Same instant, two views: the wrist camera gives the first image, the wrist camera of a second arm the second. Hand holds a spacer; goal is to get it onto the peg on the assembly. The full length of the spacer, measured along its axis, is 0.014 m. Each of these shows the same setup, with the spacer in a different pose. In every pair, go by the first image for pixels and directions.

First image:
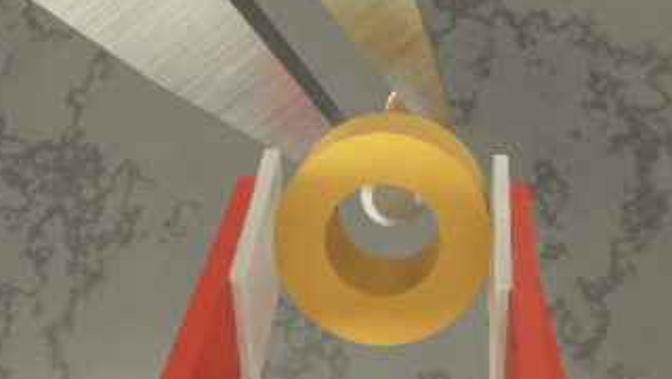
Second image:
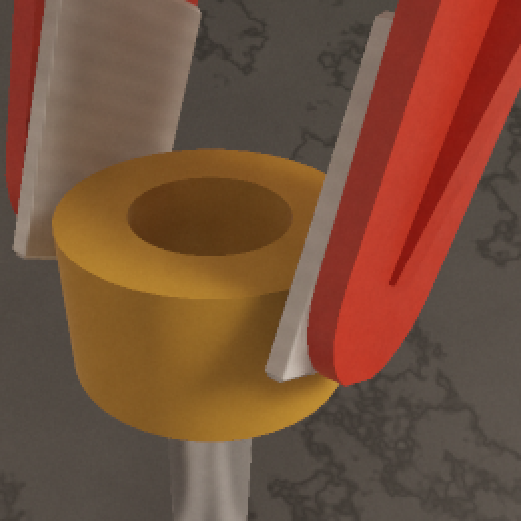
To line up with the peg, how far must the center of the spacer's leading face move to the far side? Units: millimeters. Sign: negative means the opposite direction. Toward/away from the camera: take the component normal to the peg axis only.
0.0

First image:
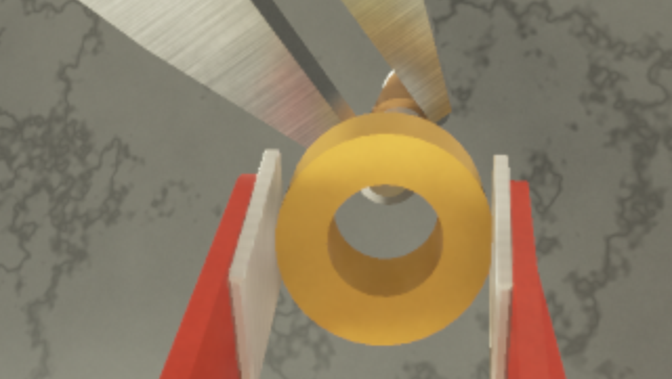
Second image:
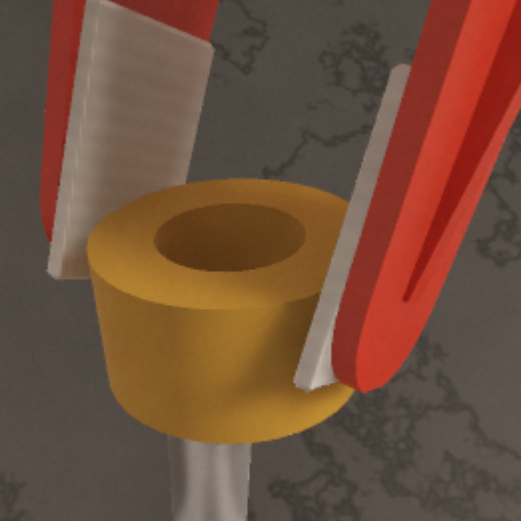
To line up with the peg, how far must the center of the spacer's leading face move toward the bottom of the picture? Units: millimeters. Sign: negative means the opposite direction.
-4.2

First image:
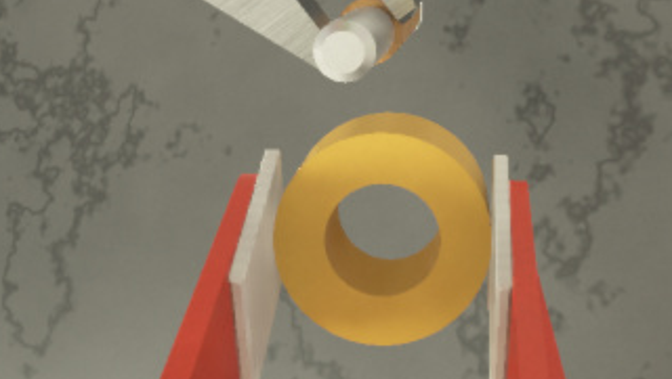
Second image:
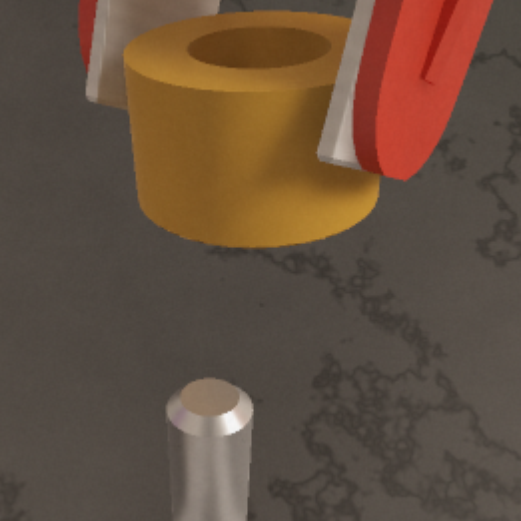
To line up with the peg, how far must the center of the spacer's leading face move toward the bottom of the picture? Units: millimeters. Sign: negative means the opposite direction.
-19.5

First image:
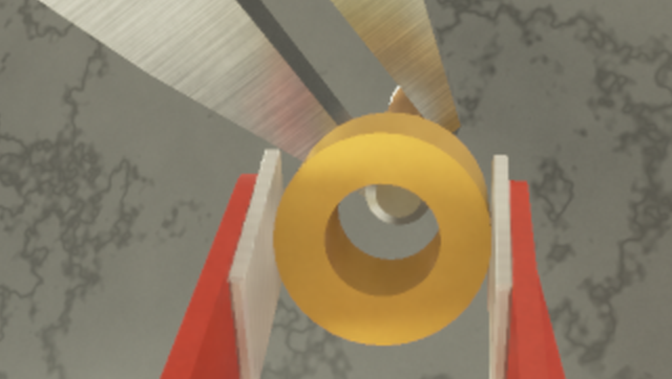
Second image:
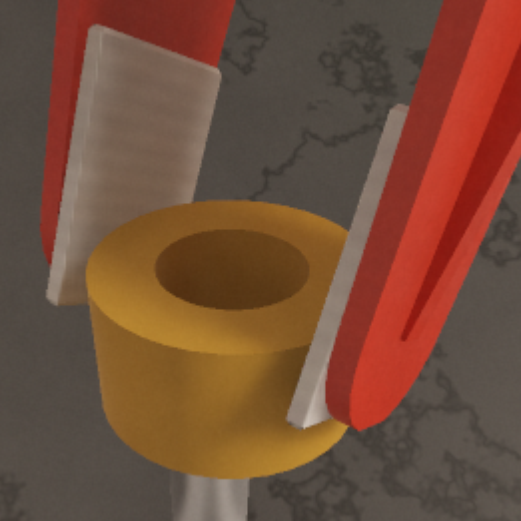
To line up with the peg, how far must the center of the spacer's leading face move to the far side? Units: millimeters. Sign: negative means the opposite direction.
-2.0

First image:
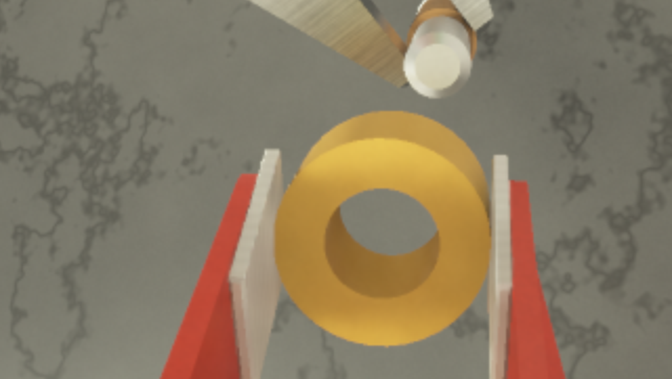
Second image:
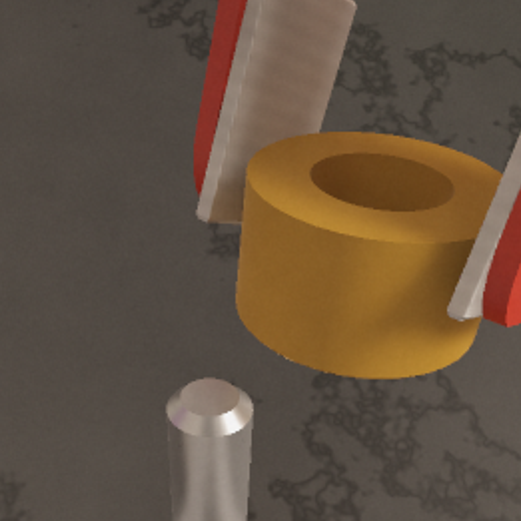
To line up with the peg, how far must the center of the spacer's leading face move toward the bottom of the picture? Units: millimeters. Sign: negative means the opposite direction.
-18.3

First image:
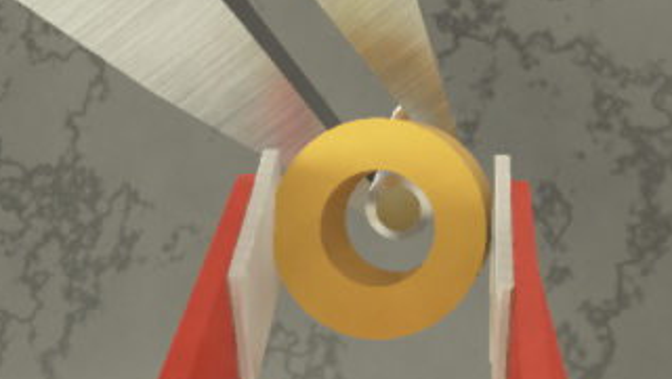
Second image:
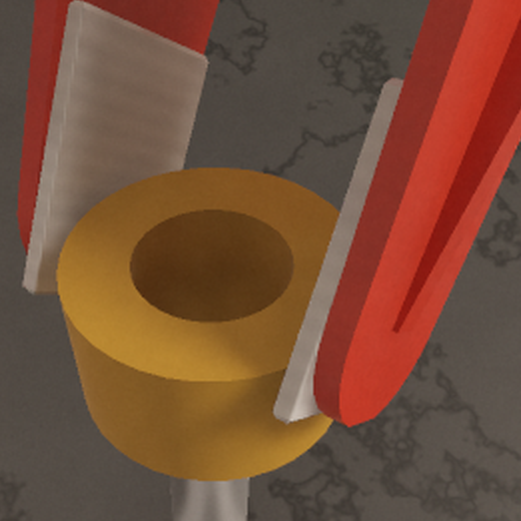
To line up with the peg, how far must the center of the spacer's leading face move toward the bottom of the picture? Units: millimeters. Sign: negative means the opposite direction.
-0.6
